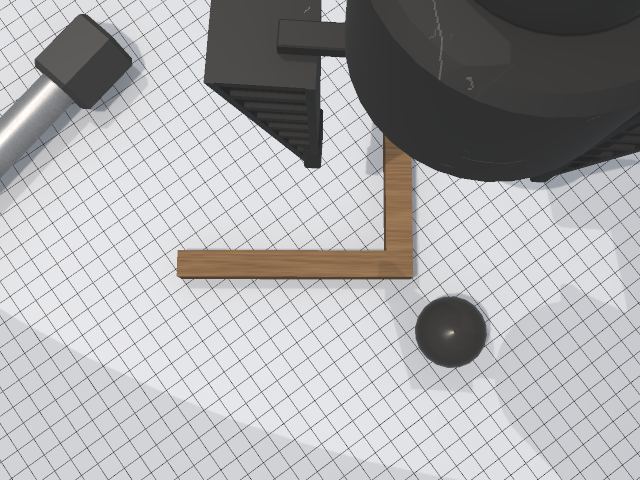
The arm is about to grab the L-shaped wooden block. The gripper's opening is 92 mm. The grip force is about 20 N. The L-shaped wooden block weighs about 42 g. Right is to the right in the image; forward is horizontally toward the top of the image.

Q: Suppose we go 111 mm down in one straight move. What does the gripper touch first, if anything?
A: Nothing
